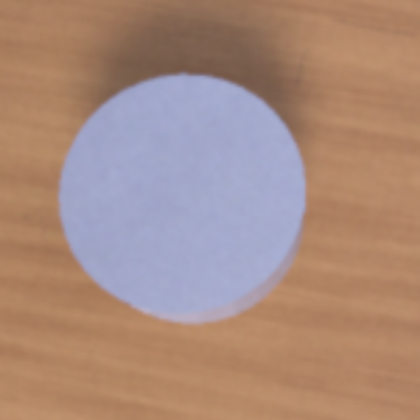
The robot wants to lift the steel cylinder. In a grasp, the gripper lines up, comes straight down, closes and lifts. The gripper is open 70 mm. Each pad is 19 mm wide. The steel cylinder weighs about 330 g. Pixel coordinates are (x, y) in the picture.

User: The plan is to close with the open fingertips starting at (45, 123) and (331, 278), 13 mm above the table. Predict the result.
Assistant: It's held firmly, and lifts cleanly.
